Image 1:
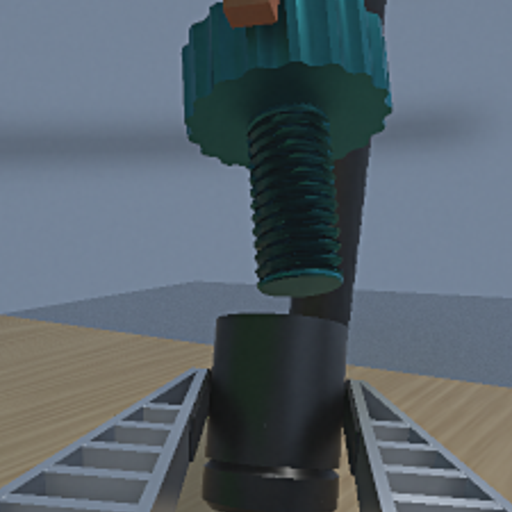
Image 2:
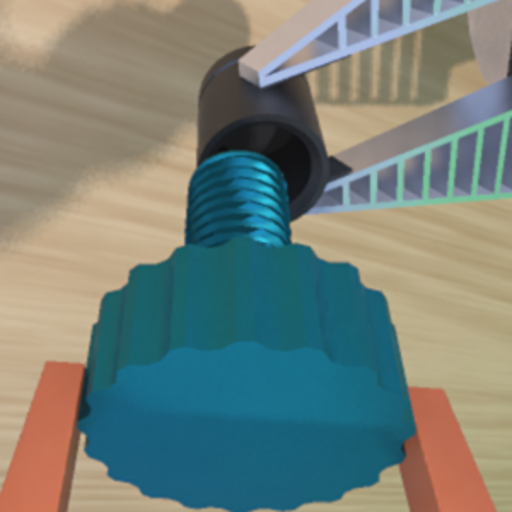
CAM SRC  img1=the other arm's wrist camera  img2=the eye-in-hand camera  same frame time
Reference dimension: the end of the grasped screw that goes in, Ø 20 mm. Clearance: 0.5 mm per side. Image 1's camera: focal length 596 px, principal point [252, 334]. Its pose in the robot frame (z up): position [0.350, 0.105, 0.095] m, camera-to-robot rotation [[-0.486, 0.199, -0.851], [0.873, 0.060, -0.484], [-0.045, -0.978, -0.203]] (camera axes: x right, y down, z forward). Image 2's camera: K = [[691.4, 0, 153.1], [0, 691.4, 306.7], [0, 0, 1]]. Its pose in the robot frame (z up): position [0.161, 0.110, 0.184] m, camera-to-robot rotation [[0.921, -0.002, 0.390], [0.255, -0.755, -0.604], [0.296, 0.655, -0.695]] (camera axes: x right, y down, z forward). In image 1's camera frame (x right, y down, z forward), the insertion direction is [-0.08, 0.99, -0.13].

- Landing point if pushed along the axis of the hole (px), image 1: [297, 329]
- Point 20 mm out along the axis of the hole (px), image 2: [268, 230]
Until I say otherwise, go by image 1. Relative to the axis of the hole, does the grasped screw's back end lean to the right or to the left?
Left
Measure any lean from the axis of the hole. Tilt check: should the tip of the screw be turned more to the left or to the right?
left
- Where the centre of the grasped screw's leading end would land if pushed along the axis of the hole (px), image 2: [234, 164]
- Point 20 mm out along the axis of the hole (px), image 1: [288, 234]
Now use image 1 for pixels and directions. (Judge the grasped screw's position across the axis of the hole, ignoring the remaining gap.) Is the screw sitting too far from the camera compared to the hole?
Yes
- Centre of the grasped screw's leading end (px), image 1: [300, 287]
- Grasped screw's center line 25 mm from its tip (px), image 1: [292, 182]
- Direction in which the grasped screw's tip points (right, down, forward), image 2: [0.06, -0.76, 0.65]
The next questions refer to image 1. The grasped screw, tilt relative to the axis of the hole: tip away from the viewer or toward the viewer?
Toward
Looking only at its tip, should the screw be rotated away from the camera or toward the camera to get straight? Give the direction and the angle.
Away from the camera, 2°
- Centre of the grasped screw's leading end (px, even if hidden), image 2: [236, 188]
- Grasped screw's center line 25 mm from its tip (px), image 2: [238, 281]
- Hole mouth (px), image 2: [262, 175]
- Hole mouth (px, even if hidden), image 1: [281, 325]
